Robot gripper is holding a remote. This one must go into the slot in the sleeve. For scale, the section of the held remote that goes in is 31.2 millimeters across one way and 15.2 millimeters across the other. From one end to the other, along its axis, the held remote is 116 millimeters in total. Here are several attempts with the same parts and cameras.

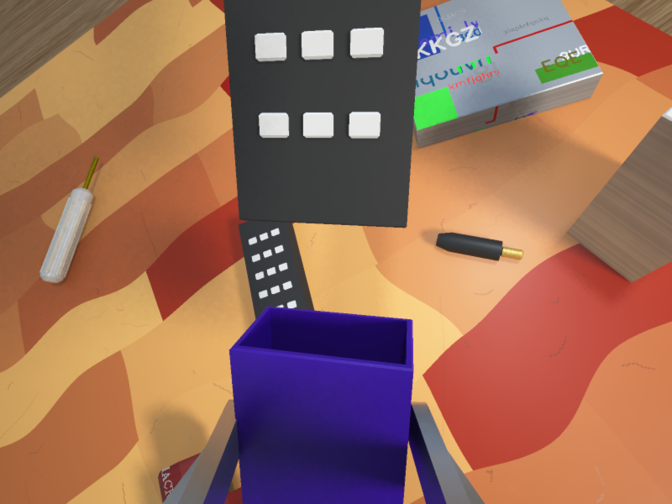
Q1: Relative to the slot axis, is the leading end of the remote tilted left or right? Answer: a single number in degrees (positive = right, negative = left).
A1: 0
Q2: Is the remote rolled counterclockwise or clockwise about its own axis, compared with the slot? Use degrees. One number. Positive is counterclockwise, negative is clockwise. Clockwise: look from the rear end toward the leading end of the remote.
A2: 0
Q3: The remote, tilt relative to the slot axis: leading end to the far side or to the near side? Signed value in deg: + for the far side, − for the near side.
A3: 0
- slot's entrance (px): (328, 332)

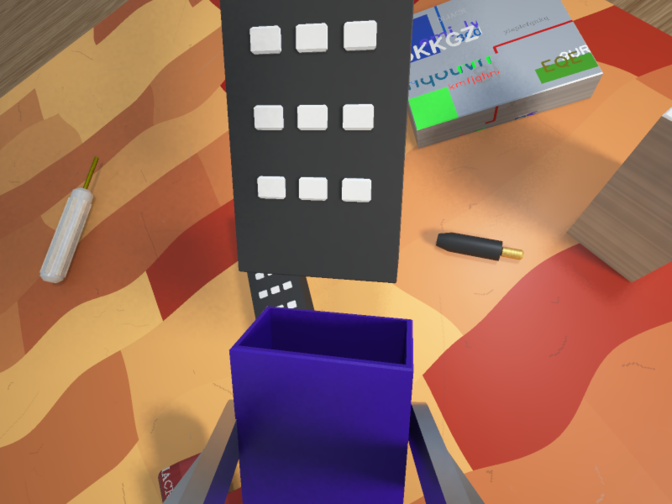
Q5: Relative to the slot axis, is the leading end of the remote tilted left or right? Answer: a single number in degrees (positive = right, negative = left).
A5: 0
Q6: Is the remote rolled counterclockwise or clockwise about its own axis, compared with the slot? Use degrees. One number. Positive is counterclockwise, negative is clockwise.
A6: 0
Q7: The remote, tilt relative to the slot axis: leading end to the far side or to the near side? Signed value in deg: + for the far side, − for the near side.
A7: -1
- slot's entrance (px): (328, 332)

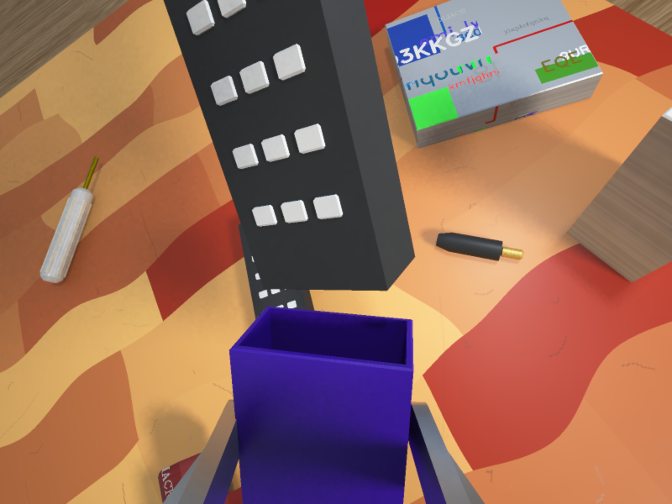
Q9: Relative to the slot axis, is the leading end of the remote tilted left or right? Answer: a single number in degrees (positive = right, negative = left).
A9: 15
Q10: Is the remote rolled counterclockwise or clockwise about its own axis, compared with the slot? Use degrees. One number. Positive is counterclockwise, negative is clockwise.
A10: -20
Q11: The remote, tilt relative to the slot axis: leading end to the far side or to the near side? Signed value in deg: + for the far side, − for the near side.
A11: 1
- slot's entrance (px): (328, 332)
